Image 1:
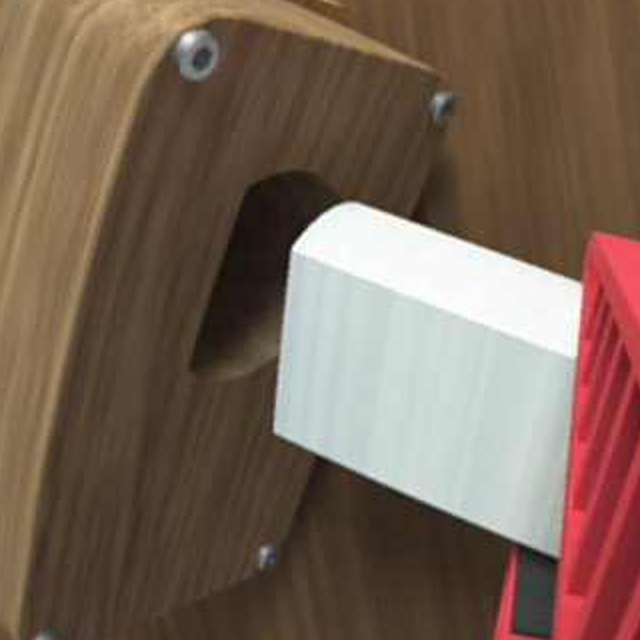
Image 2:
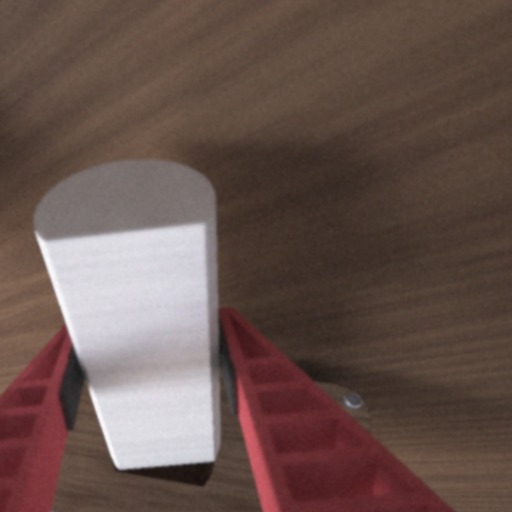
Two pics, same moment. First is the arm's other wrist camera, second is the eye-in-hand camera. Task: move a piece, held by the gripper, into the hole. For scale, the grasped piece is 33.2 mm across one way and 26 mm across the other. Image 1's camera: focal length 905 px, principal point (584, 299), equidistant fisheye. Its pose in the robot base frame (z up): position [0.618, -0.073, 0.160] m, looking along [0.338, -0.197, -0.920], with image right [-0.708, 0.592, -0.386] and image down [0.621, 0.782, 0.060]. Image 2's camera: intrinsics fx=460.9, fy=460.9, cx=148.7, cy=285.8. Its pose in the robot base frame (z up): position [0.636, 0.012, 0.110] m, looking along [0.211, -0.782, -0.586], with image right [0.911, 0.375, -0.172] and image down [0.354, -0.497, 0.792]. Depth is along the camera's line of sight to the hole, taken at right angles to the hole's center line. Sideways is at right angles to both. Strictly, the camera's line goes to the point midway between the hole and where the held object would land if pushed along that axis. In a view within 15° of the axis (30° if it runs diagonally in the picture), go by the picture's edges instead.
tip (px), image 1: (320, 320)
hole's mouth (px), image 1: (262, 278)
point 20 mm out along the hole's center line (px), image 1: (362, 349)
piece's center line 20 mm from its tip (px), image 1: (450, 373)
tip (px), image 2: (164, 434)
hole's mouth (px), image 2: (163, 447)
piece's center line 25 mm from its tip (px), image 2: (155, 385)
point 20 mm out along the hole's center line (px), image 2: (164, 425)
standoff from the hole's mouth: 11.9 mm
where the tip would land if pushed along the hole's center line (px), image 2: (163, 447)
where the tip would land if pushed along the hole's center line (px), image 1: (263, 279)

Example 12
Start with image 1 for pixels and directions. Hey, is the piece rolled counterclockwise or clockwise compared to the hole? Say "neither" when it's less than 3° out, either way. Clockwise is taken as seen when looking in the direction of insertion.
counterclockwise

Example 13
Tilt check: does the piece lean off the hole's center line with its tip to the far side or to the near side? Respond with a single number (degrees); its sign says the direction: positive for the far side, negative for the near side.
-6

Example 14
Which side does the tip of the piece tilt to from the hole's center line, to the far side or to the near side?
near side

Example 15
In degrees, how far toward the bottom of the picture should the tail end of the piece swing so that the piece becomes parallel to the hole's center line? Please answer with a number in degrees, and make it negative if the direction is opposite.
11

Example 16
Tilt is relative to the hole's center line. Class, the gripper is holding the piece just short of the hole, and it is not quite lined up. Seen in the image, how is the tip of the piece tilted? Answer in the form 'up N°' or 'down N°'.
down 11°

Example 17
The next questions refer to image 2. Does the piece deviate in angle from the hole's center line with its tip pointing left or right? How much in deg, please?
right, 7°

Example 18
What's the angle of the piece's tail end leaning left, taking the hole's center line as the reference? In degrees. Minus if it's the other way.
7
